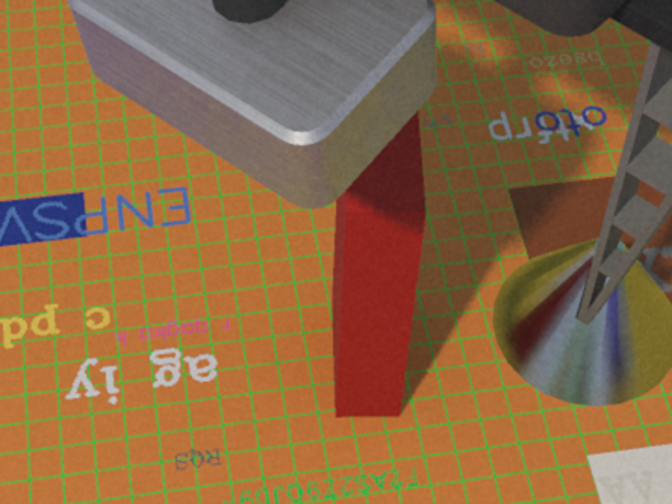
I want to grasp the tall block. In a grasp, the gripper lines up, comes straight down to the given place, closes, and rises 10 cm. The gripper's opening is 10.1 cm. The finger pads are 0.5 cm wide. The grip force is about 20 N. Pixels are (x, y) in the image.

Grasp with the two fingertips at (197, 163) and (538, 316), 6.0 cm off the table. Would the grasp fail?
No
